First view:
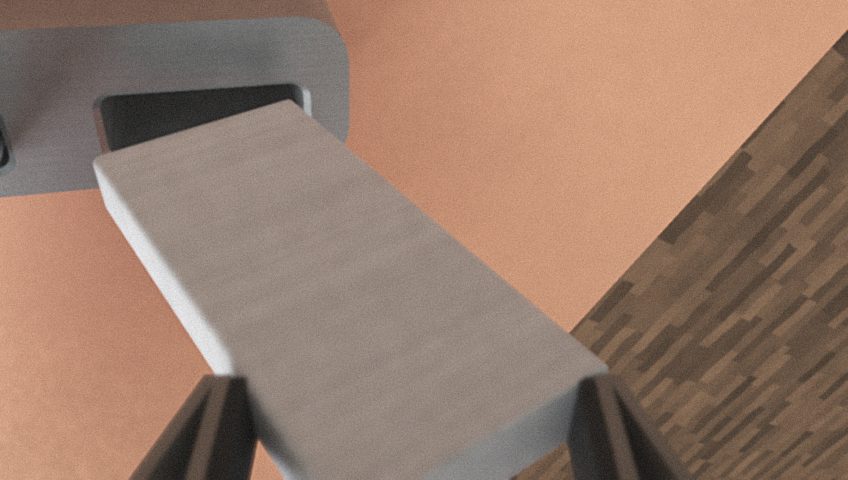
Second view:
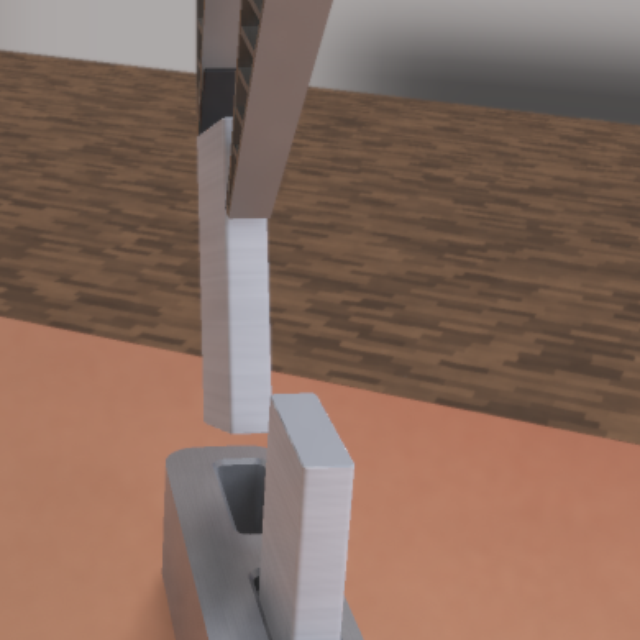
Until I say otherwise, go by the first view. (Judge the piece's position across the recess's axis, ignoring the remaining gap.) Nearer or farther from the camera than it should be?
nearer

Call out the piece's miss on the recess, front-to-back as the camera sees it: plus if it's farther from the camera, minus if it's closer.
-5.8 mm

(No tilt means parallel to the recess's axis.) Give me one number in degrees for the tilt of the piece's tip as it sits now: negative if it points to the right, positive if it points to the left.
+21°

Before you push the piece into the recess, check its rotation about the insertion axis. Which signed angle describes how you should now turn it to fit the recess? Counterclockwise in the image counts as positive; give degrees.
-3°

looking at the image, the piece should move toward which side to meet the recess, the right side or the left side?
the right side

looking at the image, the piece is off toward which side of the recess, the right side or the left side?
the left side
